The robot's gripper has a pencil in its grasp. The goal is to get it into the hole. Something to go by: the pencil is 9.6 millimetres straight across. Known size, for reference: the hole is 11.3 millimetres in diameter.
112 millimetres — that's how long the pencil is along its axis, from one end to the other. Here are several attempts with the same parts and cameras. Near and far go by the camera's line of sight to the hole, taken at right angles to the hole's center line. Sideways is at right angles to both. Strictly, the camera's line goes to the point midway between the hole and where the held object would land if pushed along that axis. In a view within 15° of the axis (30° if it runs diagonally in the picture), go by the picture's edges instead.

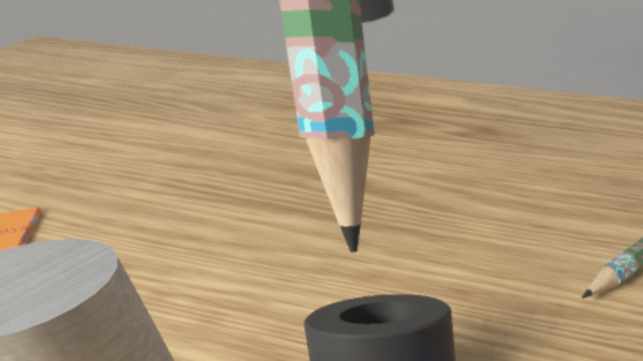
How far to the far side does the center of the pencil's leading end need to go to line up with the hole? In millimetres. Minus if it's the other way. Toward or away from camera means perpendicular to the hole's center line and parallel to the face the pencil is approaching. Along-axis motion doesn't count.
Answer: 0.8

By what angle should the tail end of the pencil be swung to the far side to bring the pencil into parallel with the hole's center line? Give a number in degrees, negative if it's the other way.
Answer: 0.0

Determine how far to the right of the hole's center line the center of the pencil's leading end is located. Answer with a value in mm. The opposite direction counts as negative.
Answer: -2.4

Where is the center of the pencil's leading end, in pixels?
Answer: (353, 251)

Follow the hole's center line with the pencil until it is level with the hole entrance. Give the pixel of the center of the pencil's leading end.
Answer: (362, 315)

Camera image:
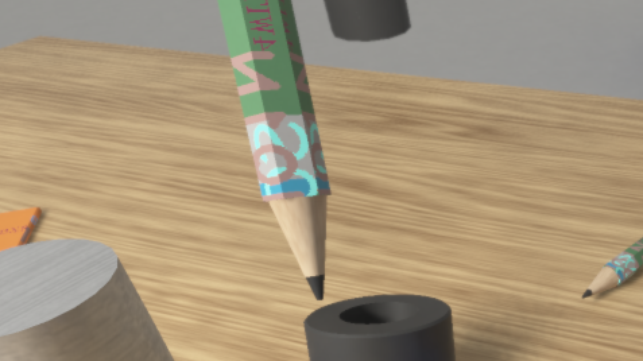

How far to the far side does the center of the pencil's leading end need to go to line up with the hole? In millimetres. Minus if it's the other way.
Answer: -9.4

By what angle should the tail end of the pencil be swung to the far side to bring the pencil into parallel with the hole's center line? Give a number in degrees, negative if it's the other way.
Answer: -9.5

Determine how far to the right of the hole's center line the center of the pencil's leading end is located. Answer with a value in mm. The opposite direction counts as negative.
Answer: -8.1

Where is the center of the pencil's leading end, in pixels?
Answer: (320, 300)

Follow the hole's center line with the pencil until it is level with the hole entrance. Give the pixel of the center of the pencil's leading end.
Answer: (320, 301)

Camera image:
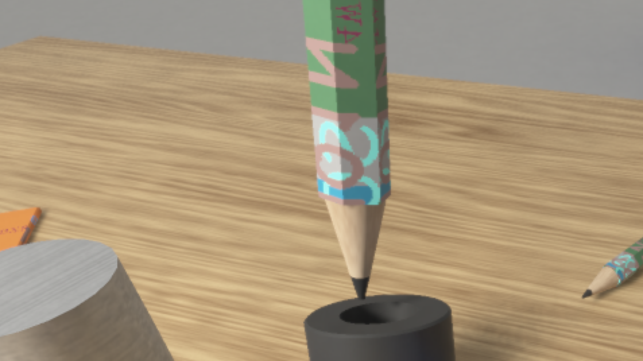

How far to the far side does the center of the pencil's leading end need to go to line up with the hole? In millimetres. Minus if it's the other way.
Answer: -2.2

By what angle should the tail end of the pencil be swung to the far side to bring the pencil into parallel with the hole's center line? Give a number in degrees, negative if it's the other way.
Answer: 9.3

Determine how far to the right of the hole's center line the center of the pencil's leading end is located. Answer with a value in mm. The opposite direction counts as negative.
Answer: -2.3

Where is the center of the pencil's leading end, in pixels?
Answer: (361, 298)

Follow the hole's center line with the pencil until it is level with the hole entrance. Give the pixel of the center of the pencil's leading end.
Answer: (363, 310)

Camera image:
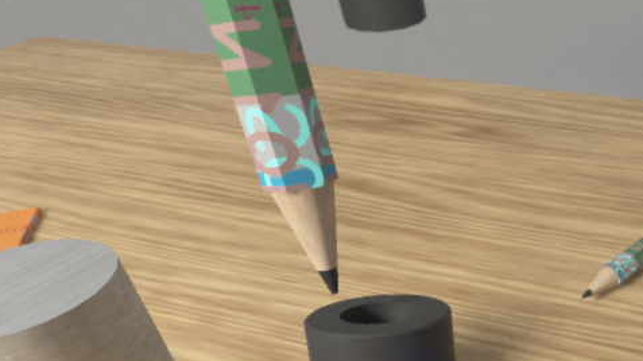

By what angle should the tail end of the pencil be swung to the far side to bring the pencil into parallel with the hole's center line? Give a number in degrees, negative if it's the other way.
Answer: 2.6

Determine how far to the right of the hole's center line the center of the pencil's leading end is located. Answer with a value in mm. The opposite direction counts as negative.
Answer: -5.7

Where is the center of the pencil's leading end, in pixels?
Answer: (335, 293)

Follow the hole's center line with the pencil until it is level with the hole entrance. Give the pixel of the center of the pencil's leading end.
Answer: (338, 316)
